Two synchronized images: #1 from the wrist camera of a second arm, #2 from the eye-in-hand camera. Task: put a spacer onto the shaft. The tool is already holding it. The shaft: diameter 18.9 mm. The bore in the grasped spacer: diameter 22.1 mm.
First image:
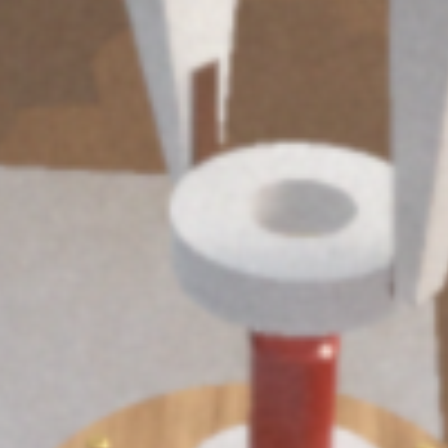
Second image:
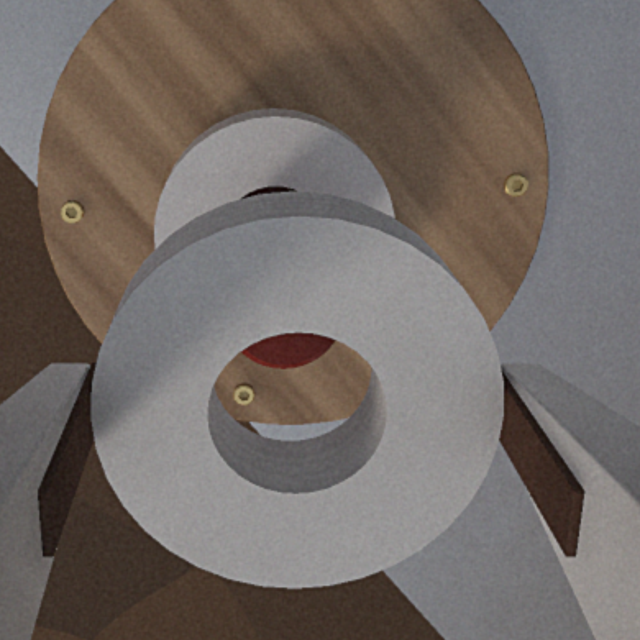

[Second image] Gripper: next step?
It's lined up and straight, so slide it straight on.
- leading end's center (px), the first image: (299, 261)
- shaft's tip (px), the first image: (294, 330)
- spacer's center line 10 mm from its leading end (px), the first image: (300, 219)
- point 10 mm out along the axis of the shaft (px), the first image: (296, 290)
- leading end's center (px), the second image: (291, 369)
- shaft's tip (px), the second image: (284, 317)
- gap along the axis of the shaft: 16.4 mm
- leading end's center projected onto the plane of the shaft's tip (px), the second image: (285, 323)
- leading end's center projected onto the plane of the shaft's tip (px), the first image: (296, 328)
